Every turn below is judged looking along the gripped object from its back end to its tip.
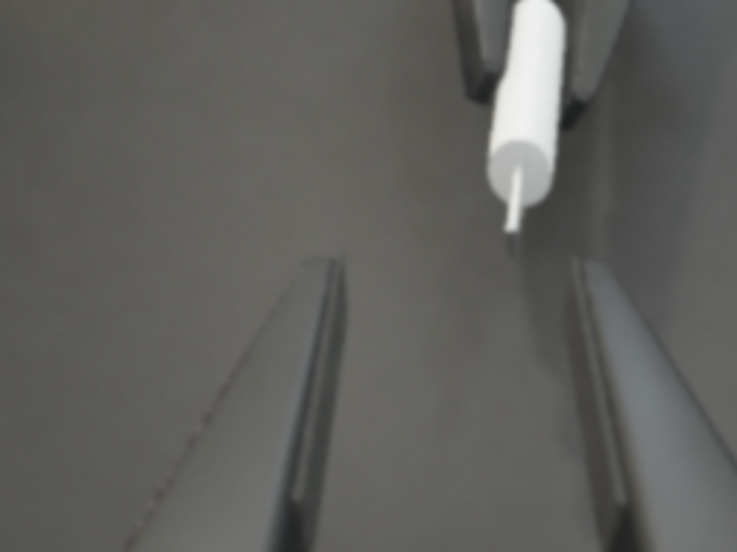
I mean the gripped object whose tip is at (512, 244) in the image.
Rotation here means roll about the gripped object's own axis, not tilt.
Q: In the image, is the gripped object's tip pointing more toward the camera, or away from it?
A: Toward
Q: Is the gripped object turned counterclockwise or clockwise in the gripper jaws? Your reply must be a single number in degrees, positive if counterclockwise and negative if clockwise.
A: -21.3
